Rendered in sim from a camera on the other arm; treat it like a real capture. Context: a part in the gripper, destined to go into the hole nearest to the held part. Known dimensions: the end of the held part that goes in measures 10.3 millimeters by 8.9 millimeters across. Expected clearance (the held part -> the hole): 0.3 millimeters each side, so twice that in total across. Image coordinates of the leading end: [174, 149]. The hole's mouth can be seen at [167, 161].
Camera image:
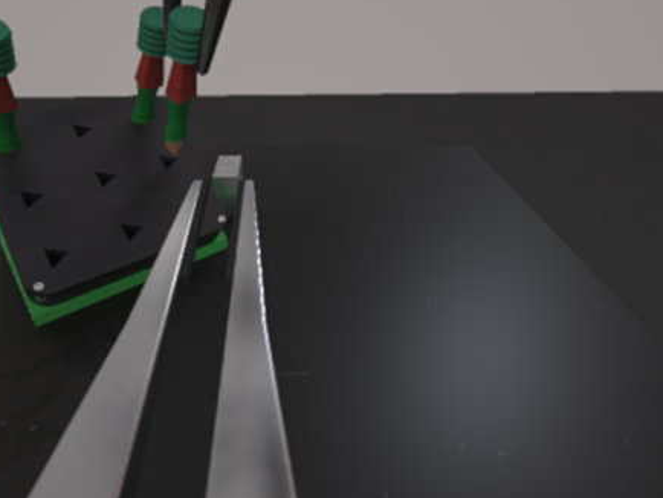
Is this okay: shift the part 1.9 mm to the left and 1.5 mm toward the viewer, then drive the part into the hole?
No. Swing the part's rear end 5° to the right and 2° toward the viewer, pivoting on its leading end. Twist it 15° clockwise, as seen from its rear end. Then make that move, and guide it straight in.

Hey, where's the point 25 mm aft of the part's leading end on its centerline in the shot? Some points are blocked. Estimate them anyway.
[177, 120]

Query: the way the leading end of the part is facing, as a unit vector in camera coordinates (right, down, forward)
[-0.27, 0.57, 0.78]

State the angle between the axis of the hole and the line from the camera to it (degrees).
37

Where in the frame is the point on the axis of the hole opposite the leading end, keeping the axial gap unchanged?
[170, 150]

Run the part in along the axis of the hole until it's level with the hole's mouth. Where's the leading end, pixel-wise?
[171, 160]

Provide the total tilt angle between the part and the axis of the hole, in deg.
6
